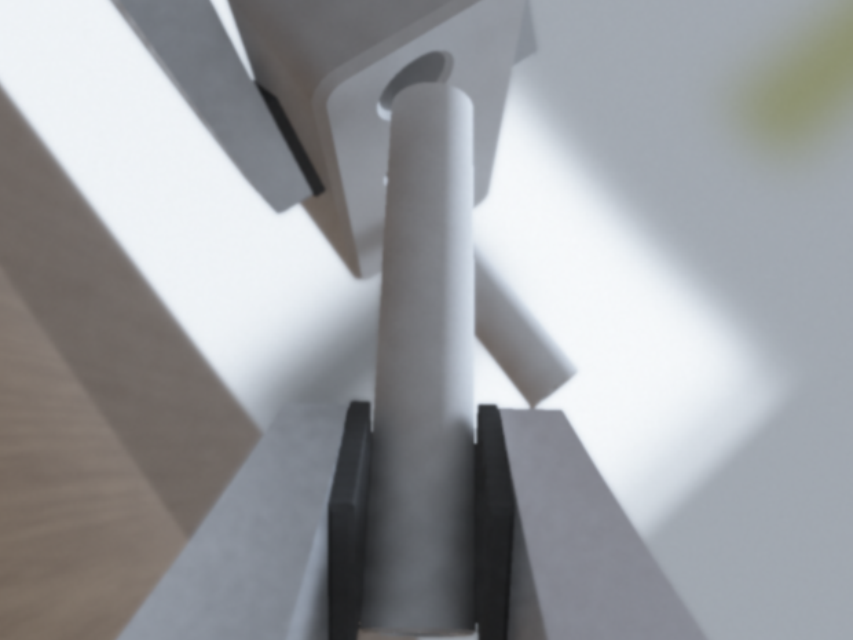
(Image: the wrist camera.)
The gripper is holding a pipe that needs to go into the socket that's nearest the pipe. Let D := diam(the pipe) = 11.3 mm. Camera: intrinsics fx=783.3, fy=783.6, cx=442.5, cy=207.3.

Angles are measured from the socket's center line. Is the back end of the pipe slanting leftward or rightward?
It slants leftward.

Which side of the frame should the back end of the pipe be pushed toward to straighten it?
Right

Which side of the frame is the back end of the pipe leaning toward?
Left

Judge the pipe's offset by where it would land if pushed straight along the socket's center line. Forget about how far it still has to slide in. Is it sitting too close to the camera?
Yes

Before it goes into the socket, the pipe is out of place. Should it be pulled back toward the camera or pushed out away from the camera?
Pushed out

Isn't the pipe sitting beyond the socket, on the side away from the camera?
No

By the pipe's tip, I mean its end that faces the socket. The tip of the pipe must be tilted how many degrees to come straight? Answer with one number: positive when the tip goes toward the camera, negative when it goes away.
+23°

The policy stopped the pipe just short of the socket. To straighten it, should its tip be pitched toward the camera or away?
Its tip should be pitched toward the camera.

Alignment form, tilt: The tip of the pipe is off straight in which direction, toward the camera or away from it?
The tip is off straight by 23° away from the camera.
